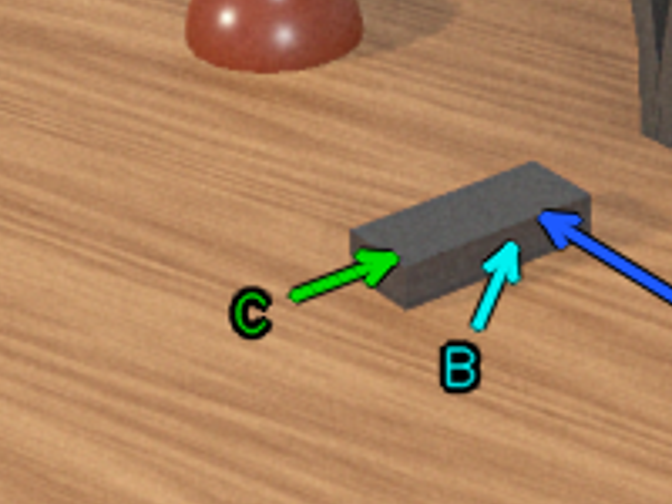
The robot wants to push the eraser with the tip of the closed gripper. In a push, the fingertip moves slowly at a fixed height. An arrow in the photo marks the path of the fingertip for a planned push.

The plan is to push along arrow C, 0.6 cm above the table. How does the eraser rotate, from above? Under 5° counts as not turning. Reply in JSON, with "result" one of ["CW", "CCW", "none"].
{"result": "none"}
